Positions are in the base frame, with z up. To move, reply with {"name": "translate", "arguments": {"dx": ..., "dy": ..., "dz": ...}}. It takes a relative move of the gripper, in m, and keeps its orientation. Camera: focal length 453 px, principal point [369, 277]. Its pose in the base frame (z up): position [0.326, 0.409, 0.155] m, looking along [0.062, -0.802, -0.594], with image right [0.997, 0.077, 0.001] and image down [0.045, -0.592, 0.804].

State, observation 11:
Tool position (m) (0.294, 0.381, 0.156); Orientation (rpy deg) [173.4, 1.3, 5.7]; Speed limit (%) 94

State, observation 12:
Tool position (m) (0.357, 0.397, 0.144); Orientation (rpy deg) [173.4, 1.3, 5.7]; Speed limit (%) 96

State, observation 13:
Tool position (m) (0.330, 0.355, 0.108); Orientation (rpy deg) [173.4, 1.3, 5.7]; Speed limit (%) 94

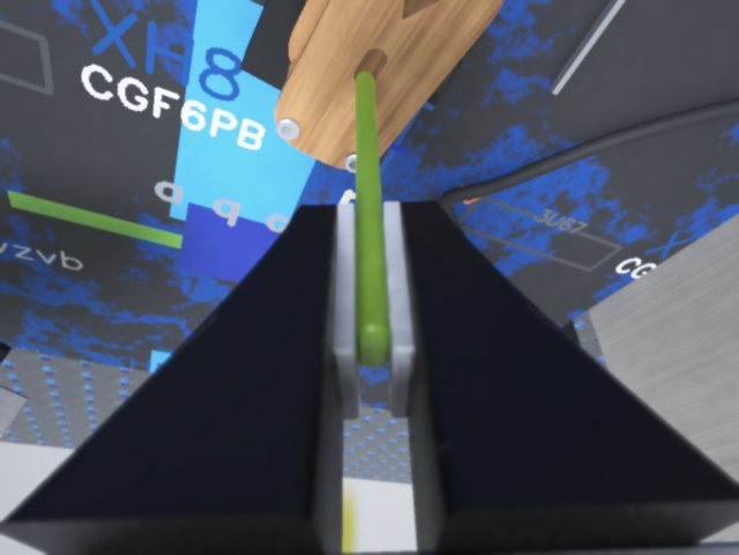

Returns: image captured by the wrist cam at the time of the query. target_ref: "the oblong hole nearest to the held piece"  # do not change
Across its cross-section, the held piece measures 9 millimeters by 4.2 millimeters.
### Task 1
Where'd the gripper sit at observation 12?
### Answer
(0.357, 0.397, 0.144)

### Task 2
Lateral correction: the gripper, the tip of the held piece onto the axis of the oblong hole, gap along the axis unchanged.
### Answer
{"name": "translate", "arguments": {"dx": 0.001, "dy": 0.001, "dz": 0.000}}

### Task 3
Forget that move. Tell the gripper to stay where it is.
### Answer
{"name": "translate", "arguments": {"dx": 0.000, "dy": 0.000, "dz": 0.000}}

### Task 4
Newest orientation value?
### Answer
[173.4, 1.3, 5.7]
